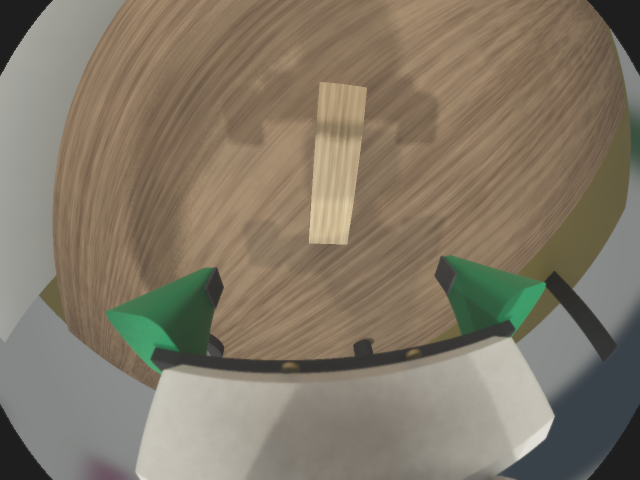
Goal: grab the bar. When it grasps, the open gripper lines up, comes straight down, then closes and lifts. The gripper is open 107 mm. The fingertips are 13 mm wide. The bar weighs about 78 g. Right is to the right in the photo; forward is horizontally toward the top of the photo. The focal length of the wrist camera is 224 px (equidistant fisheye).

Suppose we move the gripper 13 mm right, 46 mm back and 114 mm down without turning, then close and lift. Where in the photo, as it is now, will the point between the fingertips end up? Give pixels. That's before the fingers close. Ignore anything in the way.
[332, 236]

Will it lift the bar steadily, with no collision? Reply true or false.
true

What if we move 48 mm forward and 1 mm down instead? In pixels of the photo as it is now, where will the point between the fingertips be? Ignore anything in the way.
[337, 167]

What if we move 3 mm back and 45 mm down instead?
[325, 232]

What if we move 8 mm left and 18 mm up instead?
[318, 304]

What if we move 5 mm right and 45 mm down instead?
[334, 227]
